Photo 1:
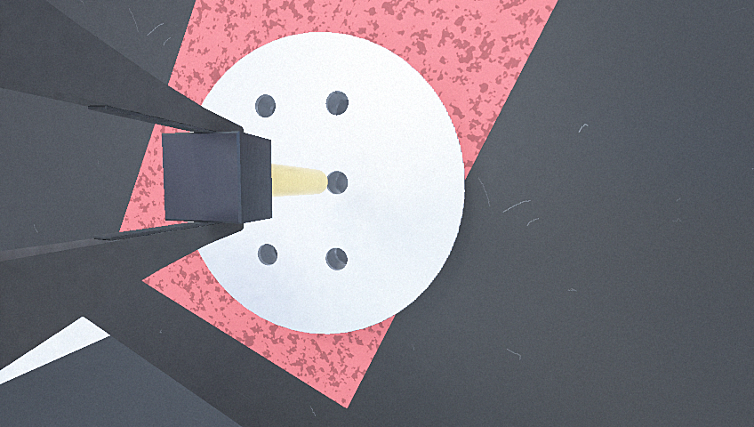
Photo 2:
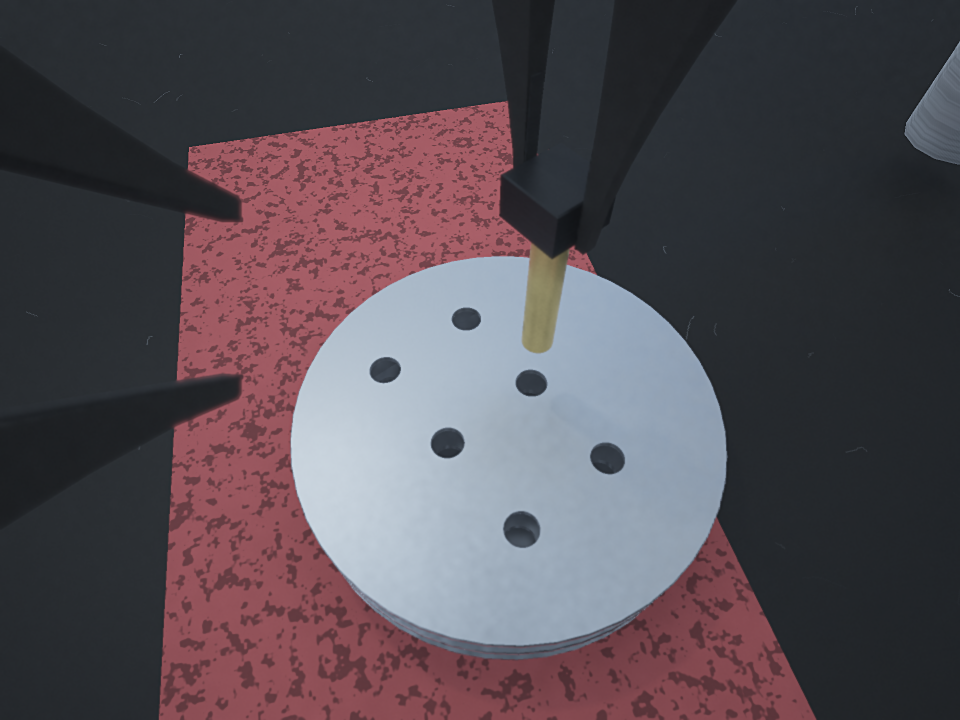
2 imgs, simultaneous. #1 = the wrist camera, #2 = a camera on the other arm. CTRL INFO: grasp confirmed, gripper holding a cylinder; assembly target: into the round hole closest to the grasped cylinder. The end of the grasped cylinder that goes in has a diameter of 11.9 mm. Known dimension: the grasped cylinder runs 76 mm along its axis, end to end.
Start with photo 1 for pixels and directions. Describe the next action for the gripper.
It's lined up and straight, so guide it straight in.
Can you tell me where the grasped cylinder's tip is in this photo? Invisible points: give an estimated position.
[317, 181]
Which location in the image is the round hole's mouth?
[336, 182]
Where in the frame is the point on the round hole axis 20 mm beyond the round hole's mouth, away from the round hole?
[323, 182]
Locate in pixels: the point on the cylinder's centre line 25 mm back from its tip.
[293, 181]
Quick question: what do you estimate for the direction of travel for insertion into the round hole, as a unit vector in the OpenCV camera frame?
[0.21, -0.08, 0.97]
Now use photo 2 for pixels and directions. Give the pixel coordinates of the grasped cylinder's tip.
[536, 343]
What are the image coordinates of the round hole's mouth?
[531, 382]
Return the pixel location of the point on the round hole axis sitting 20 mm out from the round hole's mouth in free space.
[535, 355]
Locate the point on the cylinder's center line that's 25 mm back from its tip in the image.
[542, 299]
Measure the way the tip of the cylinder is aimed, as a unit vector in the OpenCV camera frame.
[0.00, 0.56, 0.83]
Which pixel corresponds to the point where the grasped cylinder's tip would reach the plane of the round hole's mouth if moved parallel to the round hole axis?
[531, 382]
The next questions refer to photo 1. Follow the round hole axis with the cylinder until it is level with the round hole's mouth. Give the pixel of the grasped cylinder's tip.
[336, 182]
